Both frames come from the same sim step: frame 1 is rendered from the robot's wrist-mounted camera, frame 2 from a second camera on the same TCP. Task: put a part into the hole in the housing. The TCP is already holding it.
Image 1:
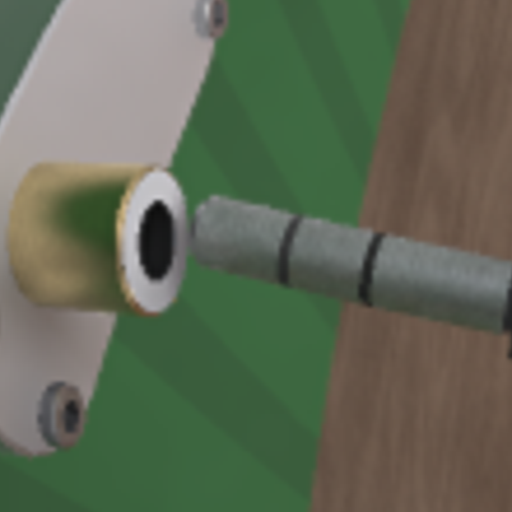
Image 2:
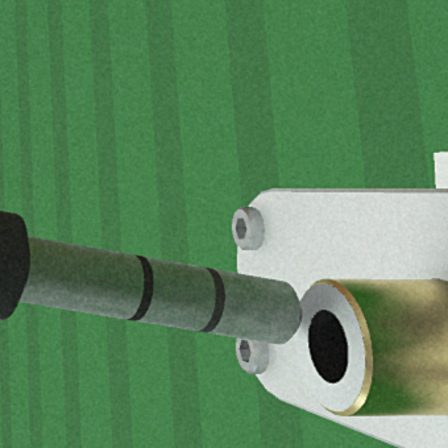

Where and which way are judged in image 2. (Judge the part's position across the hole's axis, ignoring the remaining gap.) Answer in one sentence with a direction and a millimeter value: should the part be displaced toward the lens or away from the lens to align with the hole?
It should be displaced 2.9 mm toward the lens.

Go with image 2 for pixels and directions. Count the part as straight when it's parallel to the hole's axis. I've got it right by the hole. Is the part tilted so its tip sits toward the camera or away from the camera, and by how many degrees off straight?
Tip away from the camera, 6.4°

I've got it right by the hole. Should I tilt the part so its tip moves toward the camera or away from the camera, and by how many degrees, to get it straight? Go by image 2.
Tip toward the camera, 6.4°

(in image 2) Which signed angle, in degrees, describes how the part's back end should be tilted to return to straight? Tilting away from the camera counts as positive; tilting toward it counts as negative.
+6.4°

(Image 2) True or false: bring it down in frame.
True

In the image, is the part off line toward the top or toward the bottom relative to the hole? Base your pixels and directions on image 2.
Toward the top

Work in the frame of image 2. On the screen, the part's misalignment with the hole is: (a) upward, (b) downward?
(a) upward

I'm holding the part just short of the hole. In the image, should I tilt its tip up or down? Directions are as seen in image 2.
Up

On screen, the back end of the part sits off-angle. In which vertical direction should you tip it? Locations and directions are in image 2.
Down

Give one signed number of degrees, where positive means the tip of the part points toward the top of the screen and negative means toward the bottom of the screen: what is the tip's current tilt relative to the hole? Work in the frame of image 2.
-8.4
